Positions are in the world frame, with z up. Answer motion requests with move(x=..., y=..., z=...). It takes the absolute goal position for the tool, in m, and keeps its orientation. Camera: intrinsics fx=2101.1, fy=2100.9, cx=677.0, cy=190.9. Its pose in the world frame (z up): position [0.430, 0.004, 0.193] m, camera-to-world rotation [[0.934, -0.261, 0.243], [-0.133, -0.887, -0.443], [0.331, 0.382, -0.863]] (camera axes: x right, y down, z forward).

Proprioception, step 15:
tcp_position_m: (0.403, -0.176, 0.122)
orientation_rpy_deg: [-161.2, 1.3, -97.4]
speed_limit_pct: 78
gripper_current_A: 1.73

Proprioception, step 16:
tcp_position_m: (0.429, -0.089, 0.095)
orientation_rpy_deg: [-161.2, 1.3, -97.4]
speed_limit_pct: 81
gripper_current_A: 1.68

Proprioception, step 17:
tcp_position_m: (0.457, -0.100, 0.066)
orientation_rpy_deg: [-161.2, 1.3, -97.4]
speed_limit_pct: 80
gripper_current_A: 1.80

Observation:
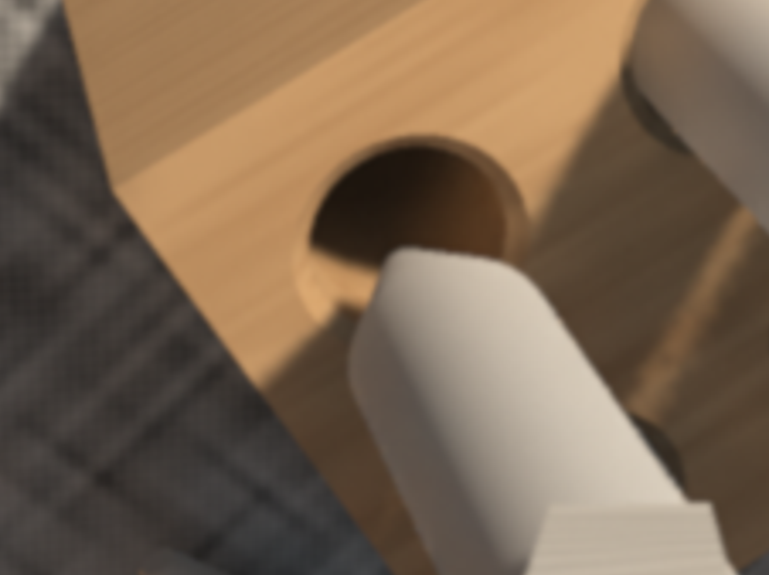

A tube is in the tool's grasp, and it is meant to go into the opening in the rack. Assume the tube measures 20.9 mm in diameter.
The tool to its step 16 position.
move(x=0.429, y=-0.089, z=0.095)
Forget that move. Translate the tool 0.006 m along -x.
move(x=0.451, y=-0.100, z=0.066)
